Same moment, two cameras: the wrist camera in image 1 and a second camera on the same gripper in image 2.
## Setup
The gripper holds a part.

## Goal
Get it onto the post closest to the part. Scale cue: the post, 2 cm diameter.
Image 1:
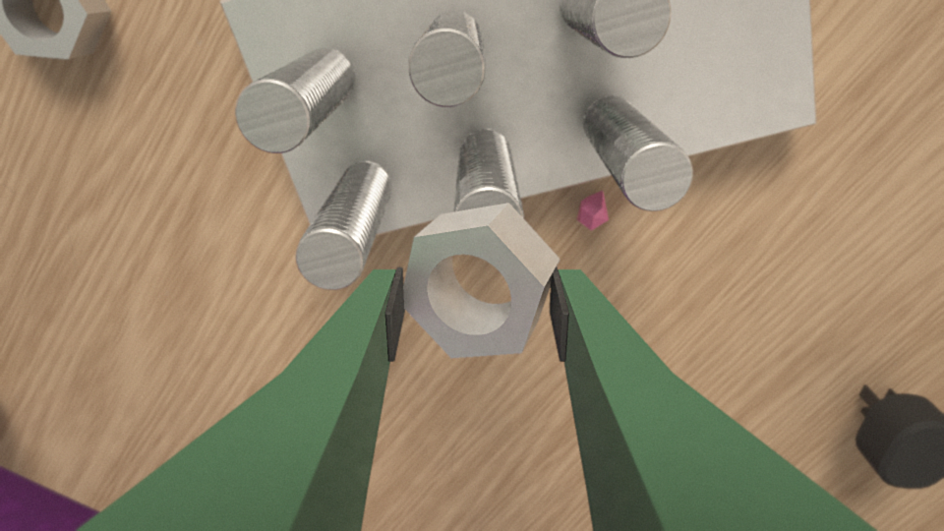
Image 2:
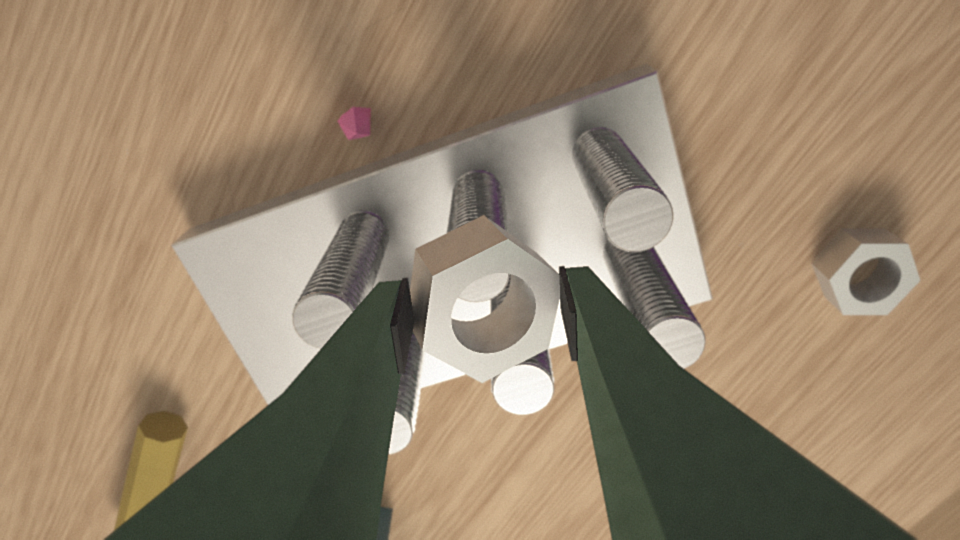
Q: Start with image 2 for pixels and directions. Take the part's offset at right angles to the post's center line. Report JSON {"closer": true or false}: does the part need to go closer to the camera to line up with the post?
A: {"closer": false}

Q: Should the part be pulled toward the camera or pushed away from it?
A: pushed

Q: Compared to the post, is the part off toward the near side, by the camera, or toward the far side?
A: Toward the near side, 5.6 mm.

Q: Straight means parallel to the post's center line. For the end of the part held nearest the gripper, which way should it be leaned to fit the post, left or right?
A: left

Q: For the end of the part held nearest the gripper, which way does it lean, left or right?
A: right

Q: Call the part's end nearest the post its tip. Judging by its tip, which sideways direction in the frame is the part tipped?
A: Left

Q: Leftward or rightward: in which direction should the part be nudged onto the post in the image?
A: Rightward
